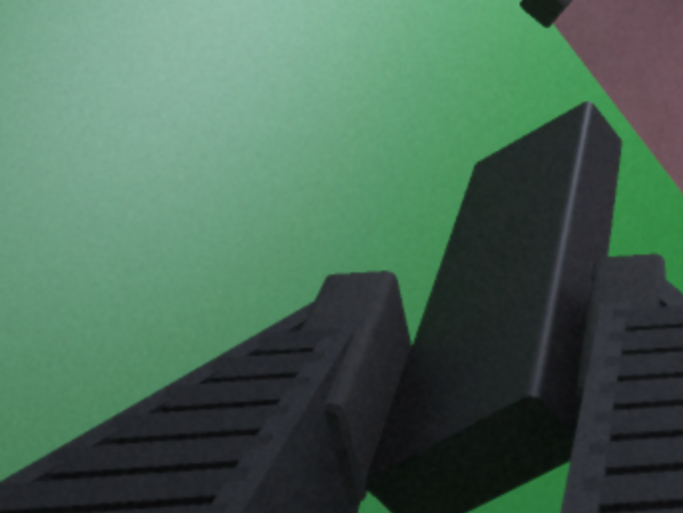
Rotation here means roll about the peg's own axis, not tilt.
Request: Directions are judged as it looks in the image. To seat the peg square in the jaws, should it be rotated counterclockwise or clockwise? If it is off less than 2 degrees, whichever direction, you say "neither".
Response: clockwise
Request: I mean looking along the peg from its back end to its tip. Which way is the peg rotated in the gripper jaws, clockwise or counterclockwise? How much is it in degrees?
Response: 29 degrees counterclockwise
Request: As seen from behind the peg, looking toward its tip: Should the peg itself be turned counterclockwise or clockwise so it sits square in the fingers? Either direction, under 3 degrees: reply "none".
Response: clockwise
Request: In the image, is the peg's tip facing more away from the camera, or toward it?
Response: away
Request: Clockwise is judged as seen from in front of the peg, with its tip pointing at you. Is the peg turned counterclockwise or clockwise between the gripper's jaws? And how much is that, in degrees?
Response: 29 degrees clockwise
